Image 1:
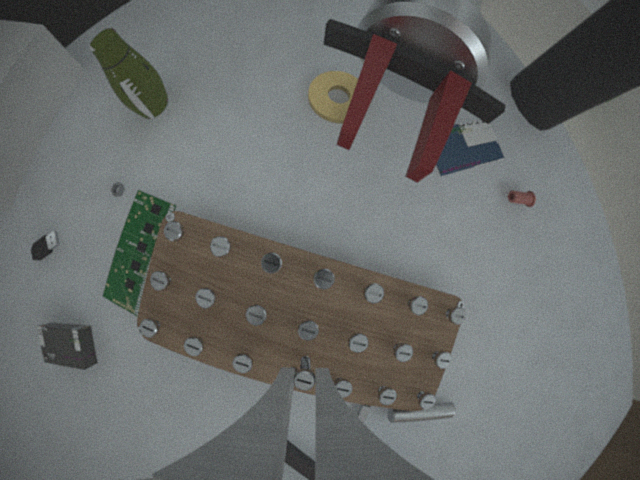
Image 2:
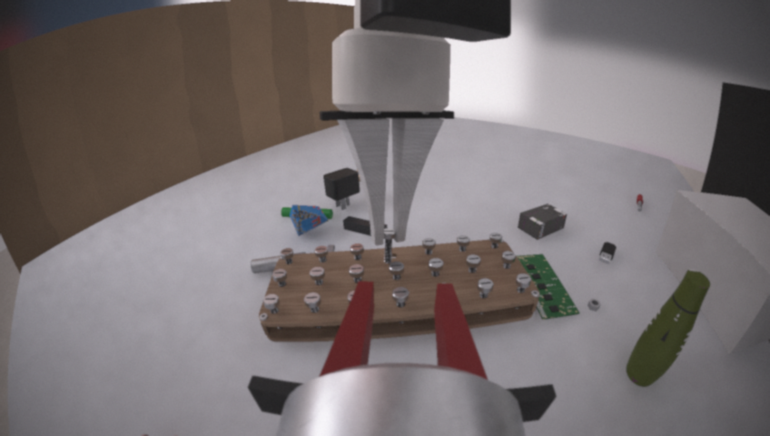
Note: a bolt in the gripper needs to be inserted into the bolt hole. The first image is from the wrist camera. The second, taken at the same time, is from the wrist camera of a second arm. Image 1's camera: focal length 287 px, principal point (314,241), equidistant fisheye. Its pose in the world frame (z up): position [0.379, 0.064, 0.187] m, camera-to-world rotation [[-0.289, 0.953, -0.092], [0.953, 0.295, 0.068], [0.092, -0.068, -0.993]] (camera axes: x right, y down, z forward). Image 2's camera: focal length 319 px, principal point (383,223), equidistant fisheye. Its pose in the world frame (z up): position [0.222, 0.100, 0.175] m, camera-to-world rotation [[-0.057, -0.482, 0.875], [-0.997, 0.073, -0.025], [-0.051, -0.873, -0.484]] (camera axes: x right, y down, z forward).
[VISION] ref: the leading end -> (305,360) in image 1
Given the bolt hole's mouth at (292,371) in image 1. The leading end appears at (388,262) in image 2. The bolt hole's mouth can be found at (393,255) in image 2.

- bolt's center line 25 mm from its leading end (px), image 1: (304,379)
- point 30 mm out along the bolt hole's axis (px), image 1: (294,392)
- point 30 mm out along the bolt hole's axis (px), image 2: (392,224)
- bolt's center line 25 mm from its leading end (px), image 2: (388,234)
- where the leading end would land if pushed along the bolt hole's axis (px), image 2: (388,262)
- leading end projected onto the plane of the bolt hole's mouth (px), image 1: (305,360)

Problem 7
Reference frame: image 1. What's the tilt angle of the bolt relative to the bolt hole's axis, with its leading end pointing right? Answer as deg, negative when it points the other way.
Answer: +5.6

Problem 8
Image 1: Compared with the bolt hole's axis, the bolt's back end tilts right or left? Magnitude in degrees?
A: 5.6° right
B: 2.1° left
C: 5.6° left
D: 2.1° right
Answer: C

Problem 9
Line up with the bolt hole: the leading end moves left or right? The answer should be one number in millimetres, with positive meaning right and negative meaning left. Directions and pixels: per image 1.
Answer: -8.5

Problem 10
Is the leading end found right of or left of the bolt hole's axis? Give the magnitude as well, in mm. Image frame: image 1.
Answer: right, 8.5 mm

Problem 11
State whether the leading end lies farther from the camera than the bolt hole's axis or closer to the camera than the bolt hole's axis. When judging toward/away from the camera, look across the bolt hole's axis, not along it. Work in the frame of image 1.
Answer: closer

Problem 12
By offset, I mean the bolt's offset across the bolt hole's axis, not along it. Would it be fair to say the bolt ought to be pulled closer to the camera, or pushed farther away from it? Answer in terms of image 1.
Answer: pushed

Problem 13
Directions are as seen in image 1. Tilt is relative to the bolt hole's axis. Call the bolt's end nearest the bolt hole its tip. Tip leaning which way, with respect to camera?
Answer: Toward the camera.

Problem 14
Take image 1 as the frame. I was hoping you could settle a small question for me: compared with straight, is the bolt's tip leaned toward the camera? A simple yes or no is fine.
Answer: Yes

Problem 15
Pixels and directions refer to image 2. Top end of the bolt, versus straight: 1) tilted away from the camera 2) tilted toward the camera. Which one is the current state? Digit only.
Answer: 1

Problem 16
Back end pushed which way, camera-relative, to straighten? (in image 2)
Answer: Toward the camera.

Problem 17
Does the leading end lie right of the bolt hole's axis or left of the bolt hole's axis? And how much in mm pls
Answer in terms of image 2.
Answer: left, 4.9 mm
